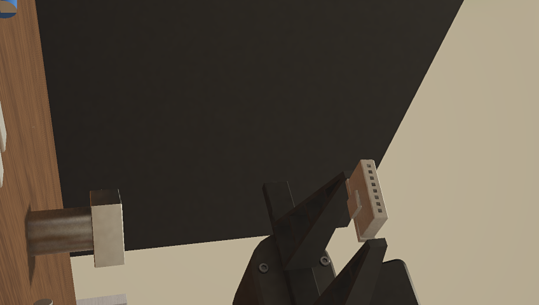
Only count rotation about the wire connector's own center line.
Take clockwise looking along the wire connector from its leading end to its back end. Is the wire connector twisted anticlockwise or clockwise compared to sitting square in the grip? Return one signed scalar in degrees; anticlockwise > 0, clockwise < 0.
-7

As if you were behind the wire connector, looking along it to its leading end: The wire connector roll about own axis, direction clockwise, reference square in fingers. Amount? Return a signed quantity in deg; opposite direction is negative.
-7

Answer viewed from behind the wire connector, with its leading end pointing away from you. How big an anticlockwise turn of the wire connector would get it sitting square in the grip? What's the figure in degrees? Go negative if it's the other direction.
-7

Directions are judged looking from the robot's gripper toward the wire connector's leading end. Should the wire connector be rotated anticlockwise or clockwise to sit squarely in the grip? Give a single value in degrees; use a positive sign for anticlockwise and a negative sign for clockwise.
-7
